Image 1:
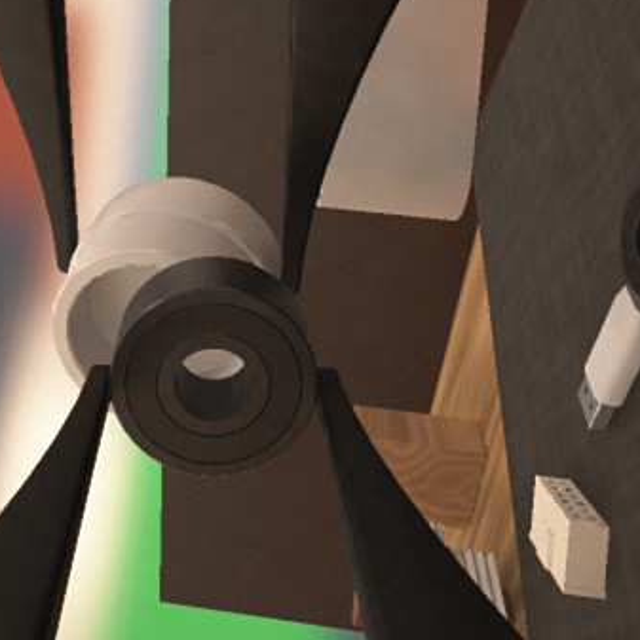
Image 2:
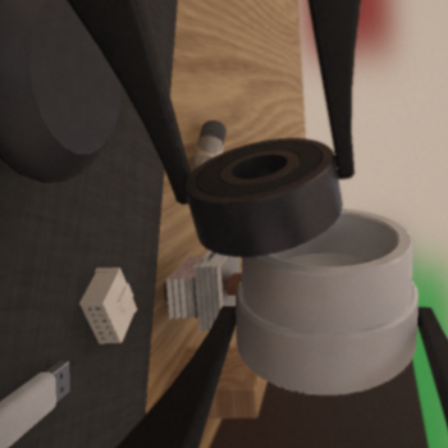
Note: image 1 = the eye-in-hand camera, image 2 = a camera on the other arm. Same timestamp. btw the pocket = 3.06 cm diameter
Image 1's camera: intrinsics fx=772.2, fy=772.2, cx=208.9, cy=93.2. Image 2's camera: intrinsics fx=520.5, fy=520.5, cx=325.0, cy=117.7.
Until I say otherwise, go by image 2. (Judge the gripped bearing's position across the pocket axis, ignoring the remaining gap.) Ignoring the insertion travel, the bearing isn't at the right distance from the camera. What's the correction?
Move it farther from the camera.
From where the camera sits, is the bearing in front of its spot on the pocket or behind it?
in front
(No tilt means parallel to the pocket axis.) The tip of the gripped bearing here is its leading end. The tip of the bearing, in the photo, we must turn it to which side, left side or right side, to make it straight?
left
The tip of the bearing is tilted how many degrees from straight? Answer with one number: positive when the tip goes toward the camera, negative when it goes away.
-9°
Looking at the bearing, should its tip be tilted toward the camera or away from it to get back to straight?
toward
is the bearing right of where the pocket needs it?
no
